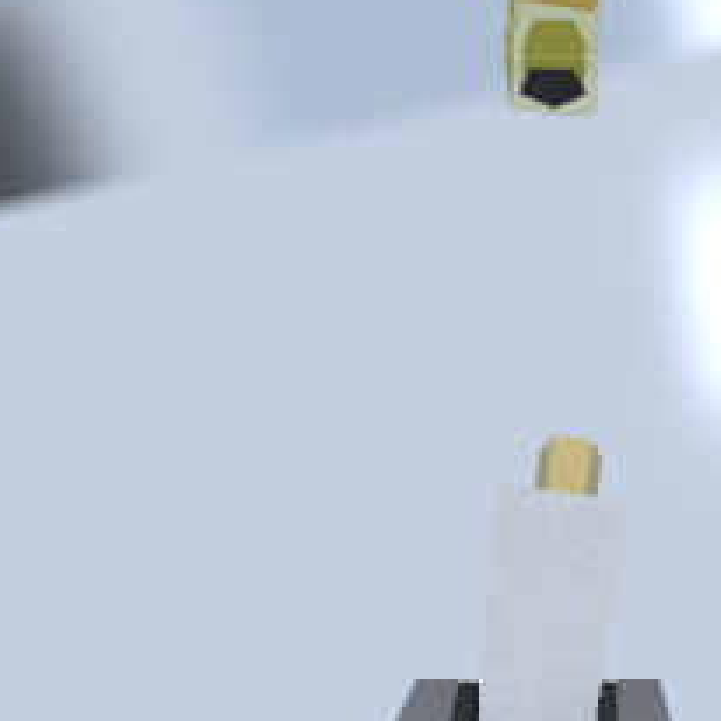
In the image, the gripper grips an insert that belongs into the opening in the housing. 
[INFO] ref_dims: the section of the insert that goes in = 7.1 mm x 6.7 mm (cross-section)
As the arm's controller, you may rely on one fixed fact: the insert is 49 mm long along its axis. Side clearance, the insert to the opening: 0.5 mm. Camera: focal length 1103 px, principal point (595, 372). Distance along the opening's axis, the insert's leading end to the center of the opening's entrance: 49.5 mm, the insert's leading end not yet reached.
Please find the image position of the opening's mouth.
(552, 87)
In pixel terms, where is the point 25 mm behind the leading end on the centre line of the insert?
(543, 670)
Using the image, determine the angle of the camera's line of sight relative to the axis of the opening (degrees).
54°
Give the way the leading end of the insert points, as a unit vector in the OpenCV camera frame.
[0.11, -0.89, 0.44]
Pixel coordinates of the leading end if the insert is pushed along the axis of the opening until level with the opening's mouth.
(581, 81)
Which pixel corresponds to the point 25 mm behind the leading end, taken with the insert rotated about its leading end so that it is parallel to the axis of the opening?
(566, 674)
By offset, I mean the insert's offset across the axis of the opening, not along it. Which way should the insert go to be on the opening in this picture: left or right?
left
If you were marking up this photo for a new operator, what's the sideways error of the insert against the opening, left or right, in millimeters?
Right, 3.6 mm
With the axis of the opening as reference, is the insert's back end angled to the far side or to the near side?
Near side
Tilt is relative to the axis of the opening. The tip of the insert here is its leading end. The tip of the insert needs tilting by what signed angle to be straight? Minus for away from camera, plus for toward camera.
+4°
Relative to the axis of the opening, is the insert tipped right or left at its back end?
Left
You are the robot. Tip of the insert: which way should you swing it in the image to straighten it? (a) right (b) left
b
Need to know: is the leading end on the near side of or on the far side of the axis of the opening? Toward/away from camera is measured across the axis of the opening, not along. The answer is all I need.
Near side
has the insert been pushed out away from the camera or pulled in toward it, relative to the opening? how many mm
pulled in toward the camera, 1.6 mm
